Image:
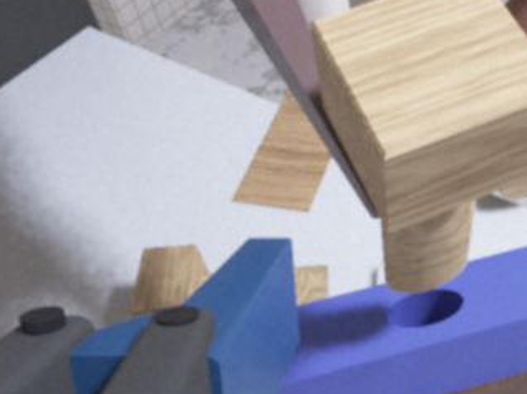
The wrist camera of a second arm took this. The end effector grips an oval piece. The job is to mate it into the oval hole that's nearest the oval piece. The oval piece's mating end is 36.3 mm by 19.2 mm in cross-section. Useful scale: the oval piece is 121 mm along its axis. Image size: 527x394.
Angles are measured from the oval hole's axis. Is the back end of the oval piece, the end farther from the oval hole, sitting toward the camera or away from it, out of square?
Toward the camera

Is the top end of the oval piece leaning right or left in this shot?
Right.

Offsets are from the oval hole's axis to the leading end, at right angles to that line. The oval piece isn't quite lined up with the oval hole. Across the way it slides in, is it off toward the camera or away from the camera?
toward

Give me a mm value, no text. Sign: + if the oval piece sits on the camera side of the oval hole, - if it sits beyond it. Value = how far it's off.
11

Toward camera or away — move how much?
11 mm away from the camera.

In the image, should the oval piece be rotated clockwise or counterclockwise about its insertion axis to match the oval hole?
clockwise

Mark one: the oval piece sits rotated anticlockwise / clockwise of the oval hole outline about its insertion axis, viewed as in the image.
anticlockwise

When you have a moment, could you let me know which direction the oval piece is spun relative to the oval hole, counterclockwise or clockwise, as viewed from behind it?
Counterclockwise

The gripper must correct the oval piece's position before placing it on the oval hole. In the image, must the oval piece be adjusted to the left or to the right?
To the left
